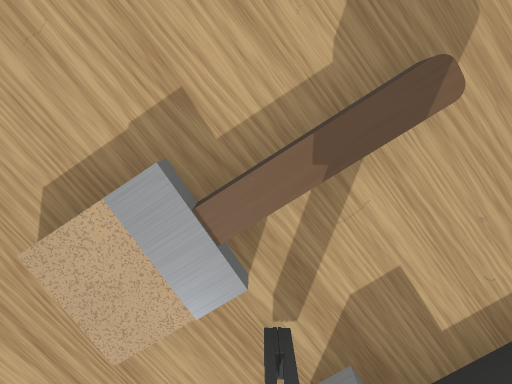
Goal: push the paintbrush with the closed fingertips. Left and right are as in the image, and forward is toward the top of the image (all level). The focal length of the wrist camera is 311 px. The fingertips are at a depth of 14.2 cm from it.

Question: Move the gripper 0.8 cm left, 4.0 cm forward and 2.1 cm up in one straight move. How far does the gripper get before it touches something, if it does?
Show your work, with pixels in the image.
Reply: Path of the gripper's tip: (276, 339) to (261, 284)
Height above the table: 0.5 cm to 2.7 cm
Nothing is in the way.
Answer: All the way
